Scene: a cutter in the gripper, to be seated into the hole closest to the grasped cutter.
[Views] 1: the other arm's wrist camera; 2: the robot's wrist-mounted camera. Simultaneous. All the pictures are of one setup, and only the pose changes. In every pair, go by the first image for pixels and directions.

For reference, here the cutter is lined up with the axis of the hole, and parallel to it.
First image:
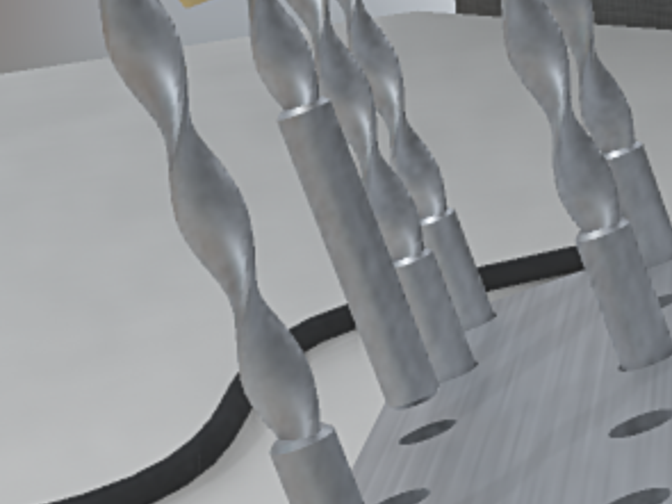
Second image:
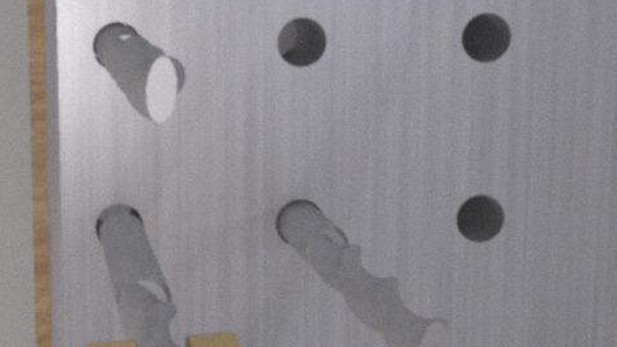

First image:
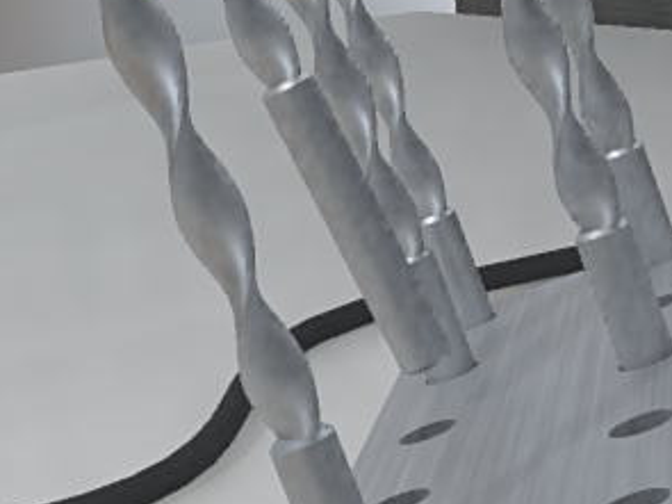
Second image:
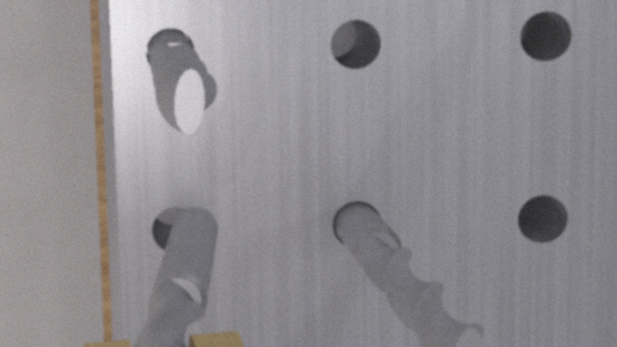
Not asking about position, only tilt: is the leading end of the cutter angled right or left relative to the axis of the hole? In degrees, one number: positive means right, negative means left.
6.0

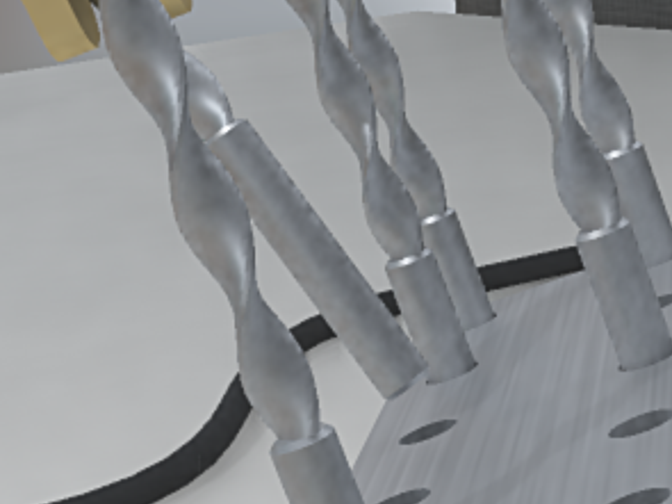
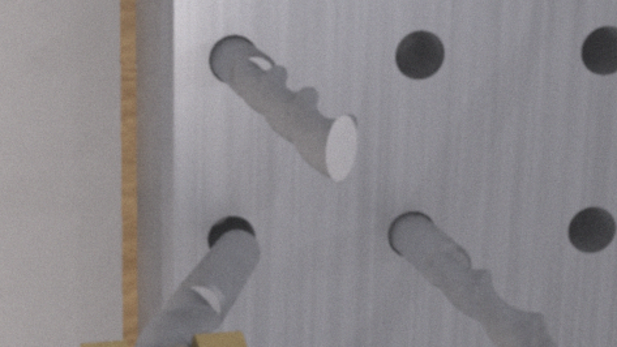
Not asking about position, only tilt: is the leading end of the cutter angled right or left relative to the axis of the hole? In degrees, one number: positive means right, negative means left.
15.4

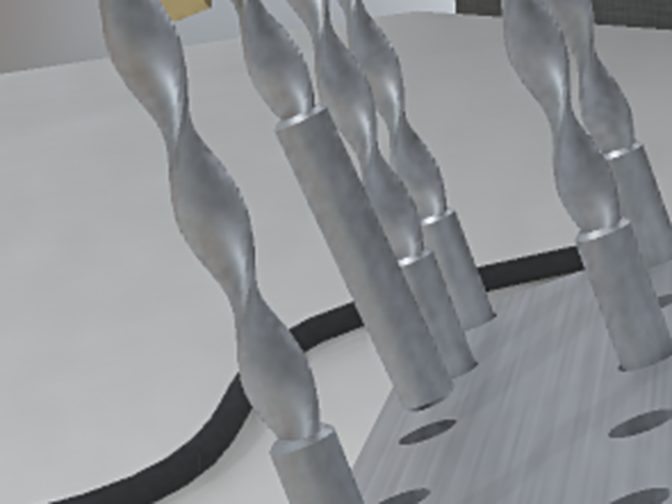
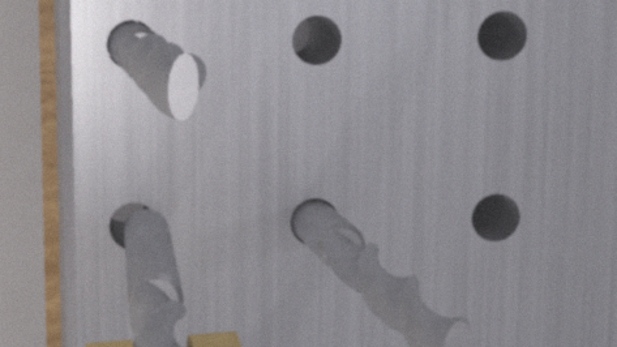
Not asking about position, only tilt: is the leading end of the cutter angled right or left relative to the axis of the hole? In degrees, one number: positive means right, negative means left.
3.7

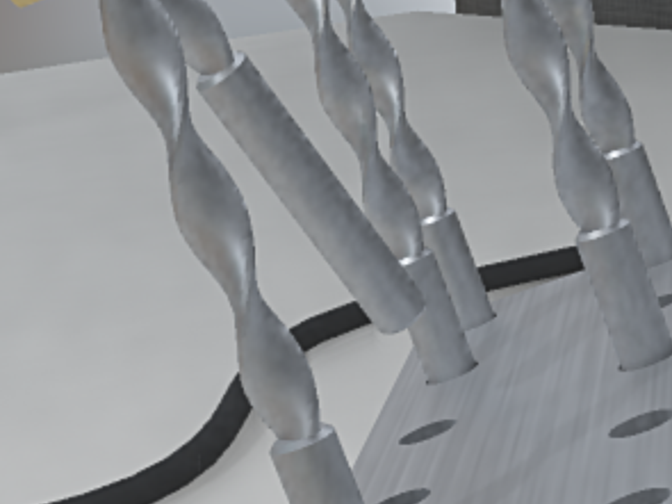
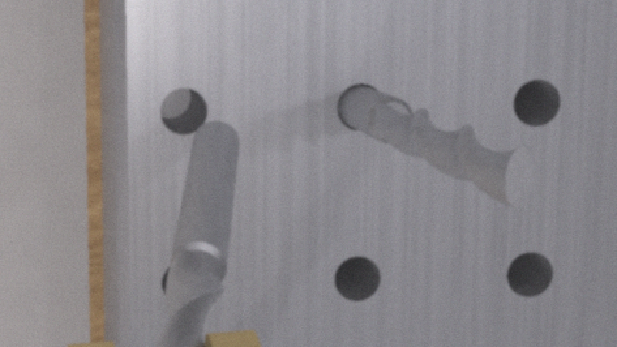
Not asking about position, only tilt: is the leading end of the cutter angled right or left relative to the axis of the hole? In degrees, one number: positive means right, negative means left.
14.6
